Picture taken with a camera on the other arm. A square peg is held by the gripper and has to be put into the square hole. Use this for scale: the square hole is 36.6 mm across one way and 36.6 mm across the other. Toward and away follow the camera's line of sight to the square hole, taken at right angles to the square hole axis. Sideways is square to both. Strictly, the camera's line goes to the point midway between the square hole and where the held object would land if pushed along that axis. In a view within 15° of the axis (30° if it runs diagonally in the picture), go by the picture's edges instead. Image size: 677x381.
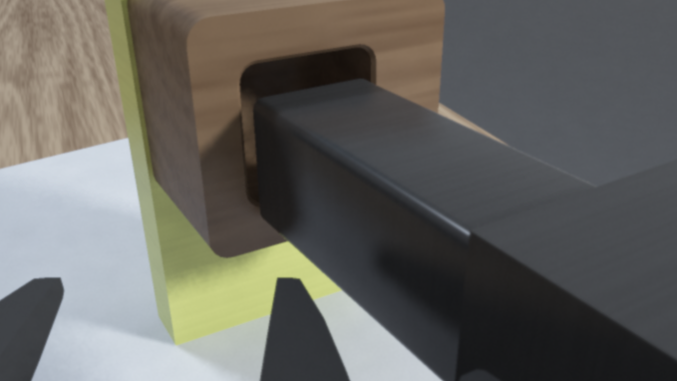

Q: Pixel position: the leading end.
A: [314, 150]
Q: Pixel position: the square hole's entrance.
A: [311, 127]
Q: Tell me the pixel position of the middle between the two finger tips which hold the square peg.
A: [588, 329]
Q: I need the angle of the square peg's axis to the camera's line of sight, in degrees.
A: 36°
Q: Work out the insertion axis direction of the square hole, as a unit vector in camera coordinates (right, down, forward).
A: [-0.50, -0.43, 0.75]
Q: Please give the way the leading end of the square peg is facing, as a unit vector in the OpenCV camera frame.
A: [-0.53, -0.42, 0.74]
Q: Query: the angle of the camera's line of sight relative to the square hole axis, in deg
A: 34°
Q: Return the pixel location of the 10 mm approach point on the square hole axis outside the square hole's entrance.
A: [331, 140]
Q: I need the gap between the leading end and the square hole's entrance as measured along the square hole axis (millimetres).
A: 1.6 mm
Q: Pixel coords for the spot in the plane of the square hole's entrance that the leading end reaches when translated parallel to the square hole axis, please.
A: [311, 148]
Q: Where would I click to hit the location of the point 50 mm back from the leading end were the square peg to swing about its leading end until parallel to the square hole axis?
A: [430, 232]
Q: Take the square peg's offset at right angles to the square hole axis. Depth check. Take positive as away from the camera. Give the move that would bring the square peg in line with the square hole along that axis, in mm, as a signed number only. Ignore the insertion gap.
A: -3.6
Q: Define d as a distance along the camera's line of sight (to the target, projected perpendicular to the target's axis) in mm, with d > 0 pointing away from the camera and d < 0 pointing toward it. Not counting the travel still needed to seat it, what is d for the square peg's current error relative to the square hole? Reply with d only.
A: 3.6
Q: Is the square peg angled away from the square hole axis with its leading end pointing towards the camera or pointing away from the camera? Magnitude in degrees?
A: Towards, 1°
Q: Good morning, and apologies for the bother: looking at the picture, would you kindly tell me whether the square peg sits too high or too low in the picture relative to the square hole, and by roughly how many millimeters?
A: Too low, by 4.4 mm
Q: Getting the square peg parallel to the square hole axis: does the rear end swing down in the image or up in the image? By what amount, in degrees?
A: Down, 1°
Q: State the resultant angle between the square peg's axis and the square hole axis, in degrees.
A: 2°
